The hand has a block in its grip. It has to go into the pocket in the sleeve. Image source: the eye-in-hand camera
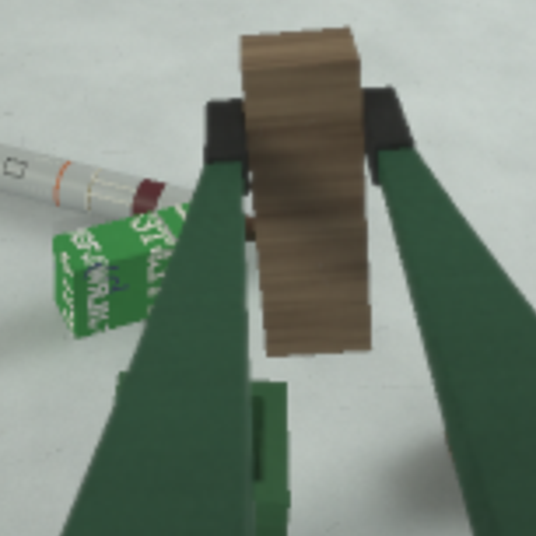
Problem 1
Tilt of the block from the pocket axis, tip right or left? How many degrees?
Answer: Right, 8 degrees

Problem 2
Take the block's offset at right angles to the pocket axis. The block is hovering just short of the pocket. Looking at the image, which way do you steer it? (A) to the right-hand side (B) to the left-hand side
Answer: B

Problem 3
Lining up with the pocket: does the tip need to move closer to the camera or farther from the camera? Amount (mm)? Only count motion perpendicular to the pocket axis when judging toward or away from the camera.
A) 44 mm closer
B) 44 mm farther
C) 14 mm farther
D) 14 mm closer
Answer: D

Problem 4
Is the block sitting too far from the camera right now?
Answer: Yes

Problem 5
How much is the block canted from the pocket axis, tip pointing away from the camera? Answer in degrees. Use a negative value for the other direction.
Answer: -5
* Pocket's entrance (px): [198, 433]
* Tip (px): [315, 329]
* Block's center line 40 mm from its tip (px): [301, 102]
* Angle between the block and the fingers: 90 degrees

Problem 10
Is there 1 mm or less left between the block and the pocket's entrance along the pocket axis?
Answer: No
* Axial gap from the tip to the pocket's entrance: 11 mm
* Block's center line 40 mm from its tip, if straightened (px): [340, 113]
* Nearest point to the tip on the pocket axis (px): [201, 380]
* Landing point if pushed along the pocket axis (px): [309, 380]
